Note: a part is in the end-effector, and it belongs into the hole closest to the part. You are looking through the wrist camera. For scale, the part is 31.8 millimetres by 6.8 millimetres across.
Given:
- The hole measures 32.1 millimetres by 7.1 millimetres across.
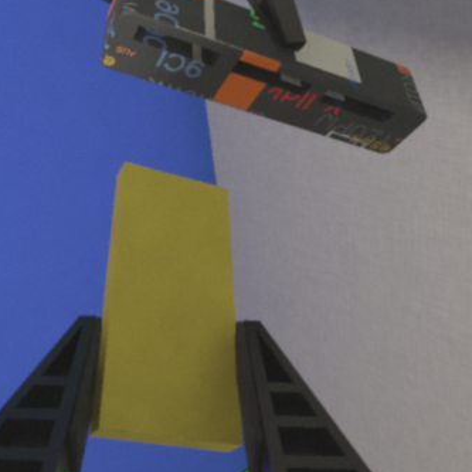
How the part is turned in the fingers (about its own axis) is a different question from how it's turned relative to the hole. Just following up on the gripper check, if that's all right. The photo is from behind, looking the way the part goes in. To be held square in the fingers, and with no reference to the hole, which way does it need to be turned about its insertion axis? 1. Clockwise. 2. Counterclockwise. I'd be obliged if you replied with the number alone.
2
